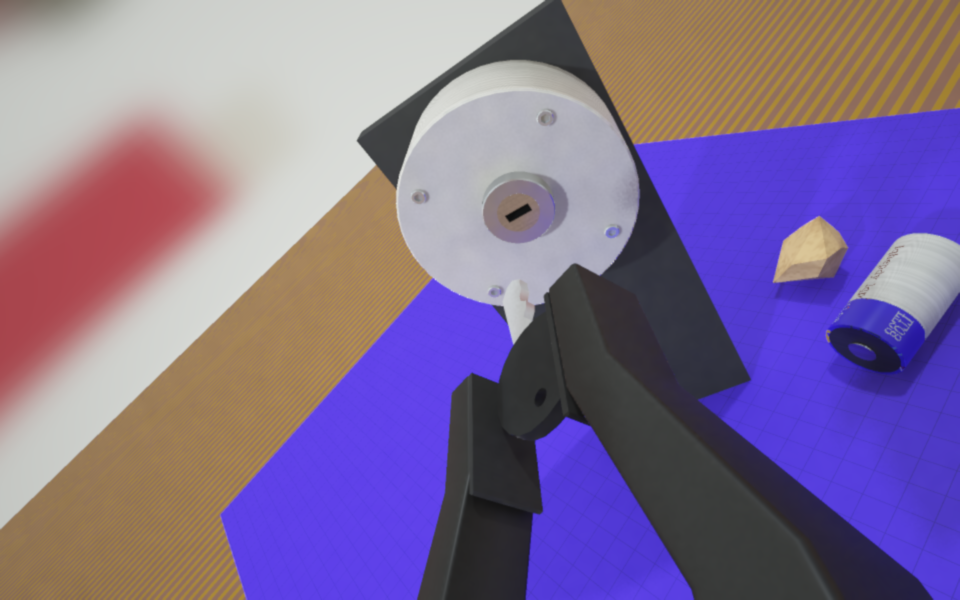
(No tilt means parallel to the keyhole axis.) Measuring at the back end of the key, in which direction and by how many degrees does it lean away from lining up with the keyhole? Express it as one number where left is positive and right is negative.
-7.6°
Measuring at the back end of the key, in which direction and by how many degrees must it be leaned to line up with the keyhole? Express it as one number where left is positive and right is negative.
+7.6°
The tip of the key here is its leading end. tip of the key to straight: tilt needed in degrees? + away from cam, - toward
-4.6°
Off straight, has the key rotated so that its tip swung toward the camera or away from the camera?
Away from the camera
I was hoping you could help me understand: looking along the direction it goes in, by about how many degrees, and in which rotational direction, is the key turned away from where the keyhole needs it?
24.0° counterclockwise
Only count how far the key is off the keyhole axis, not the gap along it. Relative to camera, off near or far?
Near
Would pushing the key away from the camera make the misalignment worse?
No
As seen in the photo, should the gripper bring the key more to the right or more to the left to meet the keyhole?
It should bring it more to the right.
